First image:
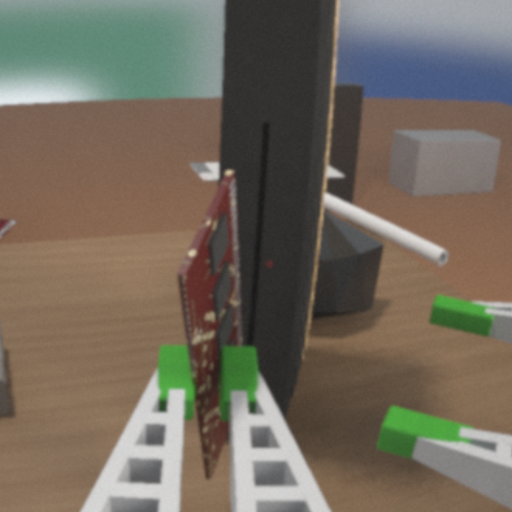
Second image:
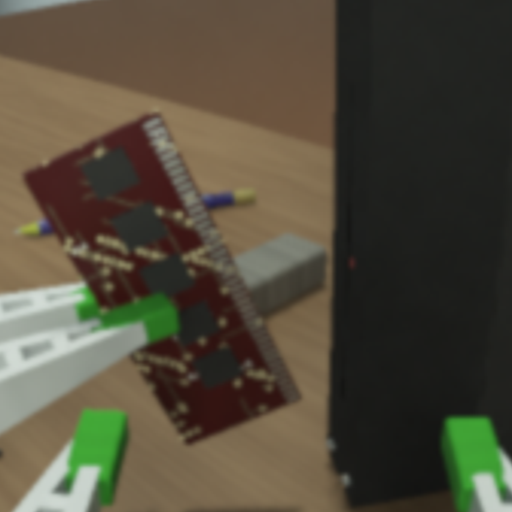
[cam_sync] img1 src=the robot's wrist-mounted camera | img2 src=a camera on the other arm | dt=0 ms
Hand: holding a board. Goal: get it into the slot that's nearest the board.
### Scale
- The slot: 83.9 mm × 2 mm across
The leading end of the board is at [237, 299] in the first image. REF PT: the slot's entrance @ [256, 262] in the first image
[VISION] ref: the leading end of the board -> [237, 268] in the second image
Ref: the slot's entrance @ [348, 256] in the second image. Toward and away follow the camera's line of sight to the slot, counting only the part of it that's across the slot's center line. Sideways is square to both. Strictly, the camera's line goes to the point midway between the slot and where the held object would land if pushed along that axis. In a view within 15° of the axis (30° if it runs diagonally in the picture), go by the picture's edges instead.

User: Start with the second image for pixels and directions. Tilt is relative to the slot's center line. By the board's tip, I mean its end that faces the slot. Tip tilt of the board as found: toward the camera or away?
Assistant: As found, the tip is tilted 13° toward the camera.

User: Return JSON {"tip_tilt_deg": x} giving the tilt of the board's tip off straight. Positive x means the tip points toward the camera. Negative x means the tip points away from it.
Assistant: {"tip_tilt_deg": 13}

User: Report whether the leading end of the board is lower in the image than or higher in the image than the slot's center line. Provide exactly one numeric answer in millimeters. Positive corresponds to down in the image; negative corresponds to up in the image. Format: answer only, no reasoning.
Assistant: -0.1
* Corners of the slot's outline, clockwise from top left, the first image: [262, 127], [269, 128], [249, 375], [243, 374]
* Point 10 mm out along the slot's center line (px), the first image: [250, 275]
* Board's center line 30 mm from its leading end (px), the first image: [201, 392]
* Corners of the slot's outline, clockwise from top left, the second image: [350, 87], [352, 90], [343, 397], [341, 393]
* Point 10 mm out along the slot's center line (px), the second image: [306, 260]
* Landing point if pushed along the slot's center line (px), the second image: [348, 255]
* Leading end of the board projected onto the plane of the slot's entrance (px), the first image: [256, 261]

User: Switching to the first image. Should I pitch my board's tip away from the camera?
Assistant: Yes.

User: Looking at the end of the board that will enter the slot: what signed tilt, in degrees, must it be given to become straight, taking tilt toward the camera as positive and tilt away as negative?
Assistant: -21°
